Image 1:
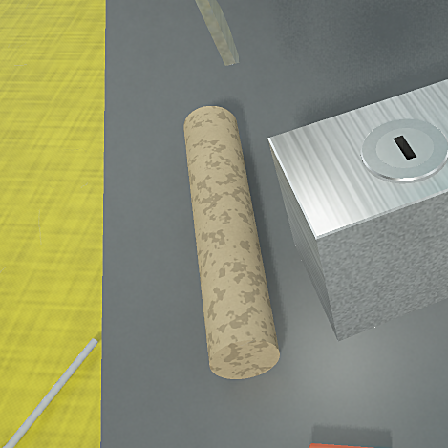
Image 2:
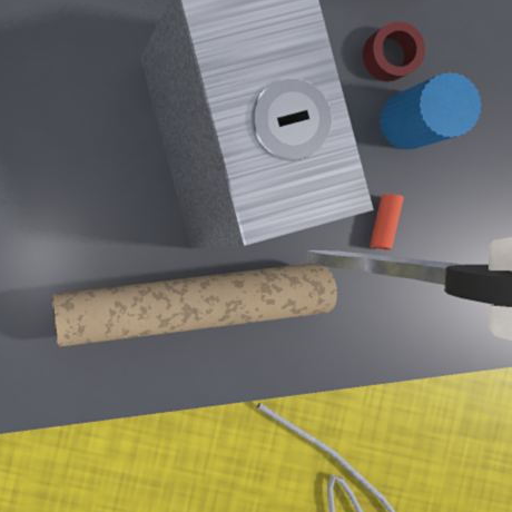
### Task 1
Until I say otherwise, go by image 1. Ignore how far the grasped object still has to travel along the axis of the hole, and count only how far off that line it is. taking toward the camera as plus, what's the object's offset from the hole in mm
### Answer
-11.5 mm

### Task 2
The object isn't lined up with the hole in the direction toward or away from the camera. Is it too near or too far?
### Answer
Too far

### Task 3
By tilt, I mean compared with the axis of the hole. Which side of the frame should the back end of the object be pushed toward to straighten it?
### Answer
Right

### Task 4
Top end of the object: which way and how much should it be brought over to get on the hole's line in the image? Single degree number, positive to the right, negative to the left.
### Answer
6°

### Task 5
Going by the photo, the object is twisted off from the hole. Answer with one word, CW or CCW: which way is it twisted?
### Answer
CW

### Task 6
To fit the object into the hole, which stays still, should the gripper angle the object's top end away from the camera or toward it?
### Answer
Angle the top end 9 degrees away from the camera.

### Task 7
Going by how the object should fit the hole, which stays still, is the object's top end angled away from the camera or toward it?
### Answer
The top end is angled 9 degrees toward the camera.

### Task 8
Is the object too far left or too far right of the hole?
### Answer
left

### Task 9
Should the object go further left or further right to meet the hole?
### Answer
right

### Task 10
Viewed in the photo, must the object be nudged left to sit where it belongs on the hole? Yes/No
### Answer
No
